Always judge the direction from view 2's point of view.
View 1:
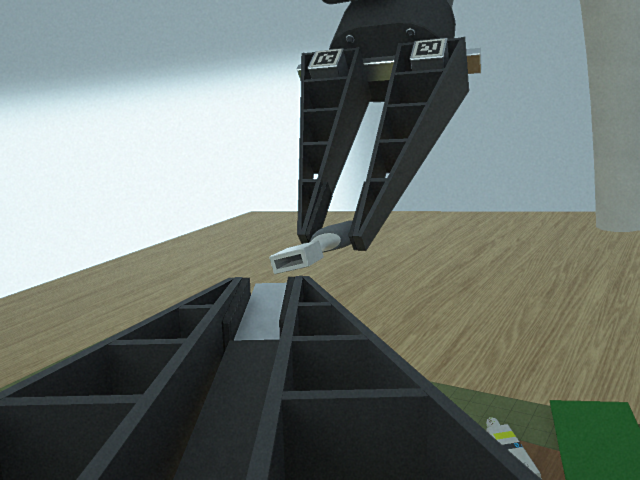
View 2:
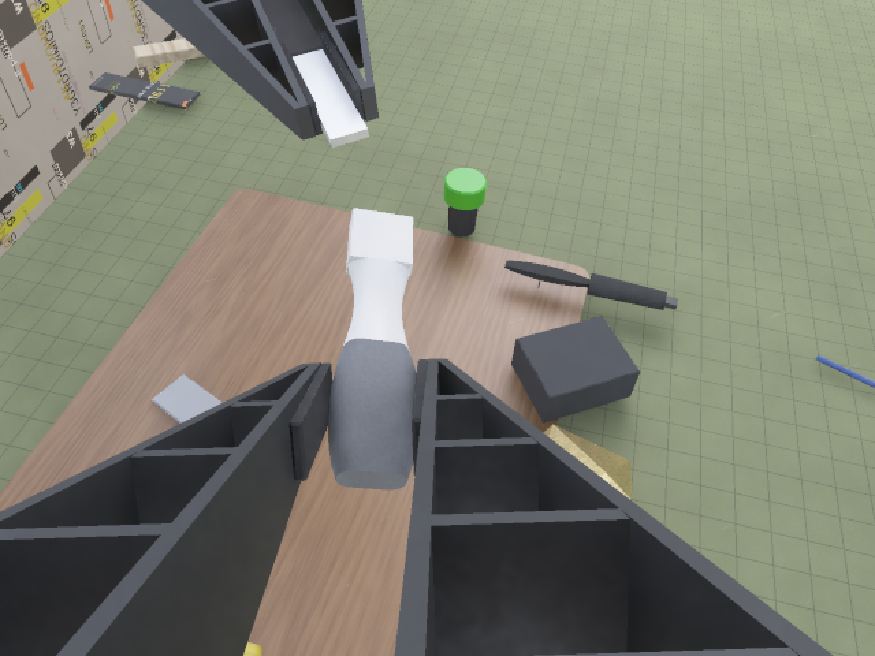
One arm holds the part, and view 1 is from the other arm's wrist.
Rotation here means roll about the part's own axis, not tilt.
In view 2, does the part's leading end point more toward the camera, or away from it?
Away
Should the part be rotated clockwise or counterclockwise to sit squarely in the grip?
Counterclockwise
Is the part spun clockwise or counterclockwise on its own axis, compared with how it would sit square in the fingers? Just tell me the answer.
Clockwise
